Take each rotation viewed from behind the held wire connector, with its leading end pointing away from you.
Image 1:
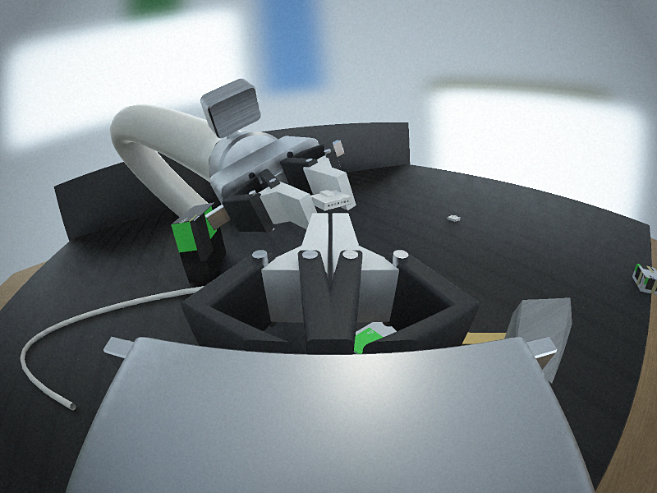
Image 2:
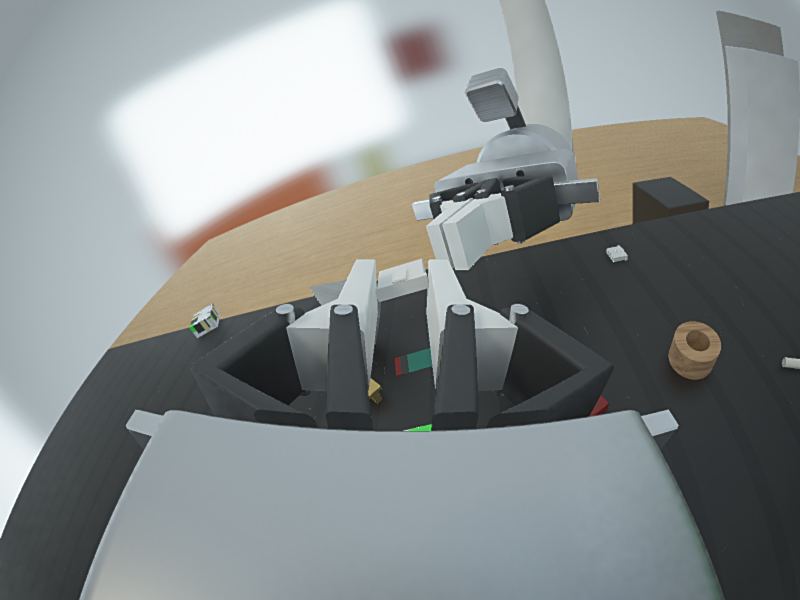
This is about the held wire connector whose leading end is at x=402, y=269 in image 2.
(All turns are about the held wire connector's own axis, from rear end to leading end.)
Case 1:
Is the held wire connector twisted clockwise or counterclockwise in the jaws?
Counterclockwise

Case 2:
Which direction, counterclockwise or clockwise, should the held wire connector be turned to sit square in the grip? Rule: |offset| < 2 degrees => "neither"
Clockwise
